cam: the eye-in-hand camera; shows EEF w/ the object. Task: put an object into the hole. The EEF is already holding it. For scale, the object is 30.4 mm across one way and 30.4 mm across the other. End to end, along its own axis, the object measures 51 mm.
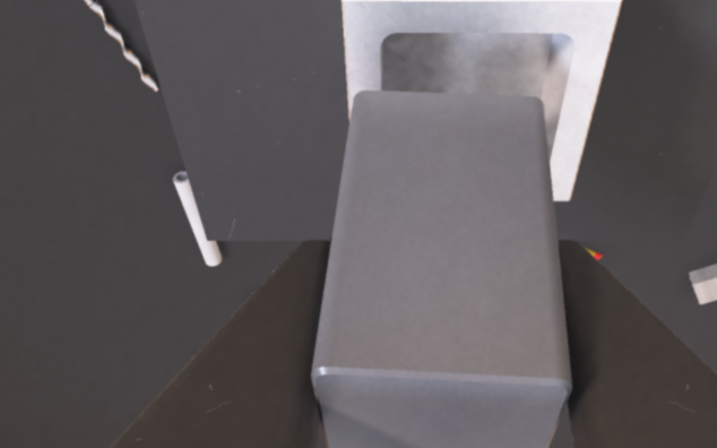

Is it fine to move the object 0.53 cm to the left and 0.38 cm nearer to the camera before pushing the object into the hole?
No. That move goes the wrong way. Tilt the object's back end 4 deg to the right, pivoting on its tip. Move the object 0.53 cm to the right and 0.38 cm nearer to the camera. Then guide it straight in.

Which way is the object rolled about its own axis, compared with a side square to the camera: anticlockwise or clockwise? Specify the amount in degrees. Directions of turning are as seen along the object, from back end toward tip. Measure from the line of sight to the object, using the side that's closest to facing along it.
Clockwise, 2 deg

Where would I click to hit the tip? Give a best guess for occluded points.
(444, 161)

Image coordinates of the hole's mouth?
(471, 113)

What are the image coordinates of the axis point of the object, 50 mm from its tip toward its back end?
(436, 426)

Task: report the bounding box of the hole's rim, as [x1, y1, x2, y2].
[380, 32, 578, 180]

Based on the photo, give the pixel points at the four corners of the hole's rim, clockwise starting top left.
(380, 32), (578, 33), (546, 180), (382, 180)

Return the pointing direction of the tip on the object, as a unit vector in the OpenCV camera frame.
[0.06, -0.79, 0.60]

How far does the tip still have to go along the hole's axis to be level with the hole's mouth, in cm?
0.76 cm

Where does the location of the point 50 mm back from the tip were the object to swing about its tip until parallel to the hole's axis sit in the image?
(459, 419)

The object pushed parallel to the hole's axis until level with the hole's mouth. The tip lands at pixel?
(442, 133)
